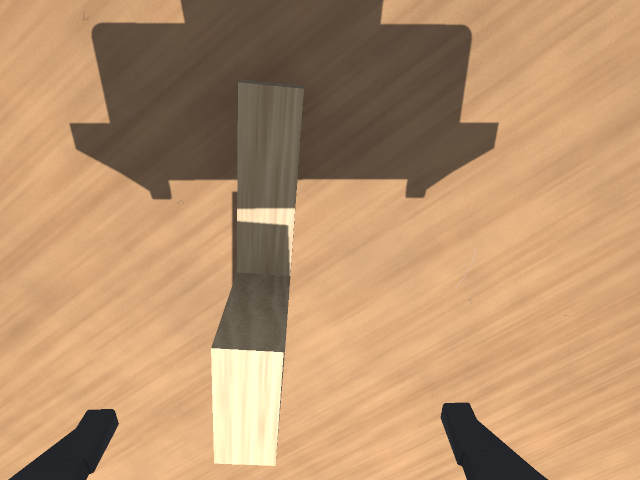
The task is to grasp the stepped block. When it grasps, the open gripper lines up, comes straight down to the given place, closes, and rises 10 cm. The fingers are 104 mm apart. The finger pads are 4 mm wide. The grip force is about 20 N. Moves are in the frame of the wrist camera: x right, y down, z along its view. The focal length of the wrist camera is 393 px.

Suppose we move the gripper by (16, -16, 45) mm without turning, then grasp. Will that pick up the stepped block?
Yes

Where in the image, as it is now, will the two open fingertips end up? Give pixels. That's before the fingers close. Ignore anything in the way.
(207, 332) and (445, 329)

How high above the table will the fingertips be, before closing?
44 mm

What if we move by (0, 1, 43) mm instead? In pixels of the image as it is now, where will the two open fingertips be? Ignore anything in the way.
(170, 374) and (411, 370)

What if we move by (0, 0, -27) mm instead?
(62, 464) and (473, 455)

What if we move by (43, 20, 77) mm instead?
(278, 388) and (478, 385)

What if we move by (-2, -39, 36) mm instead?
(157, 282) and (408, 279)

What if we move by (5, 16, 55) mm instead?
(191, 397) and (415, 393)

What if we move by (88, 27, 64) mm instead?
(369, 413) and (581, 409)

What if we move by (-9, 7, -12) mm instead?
(63, 459) and (422, 451)
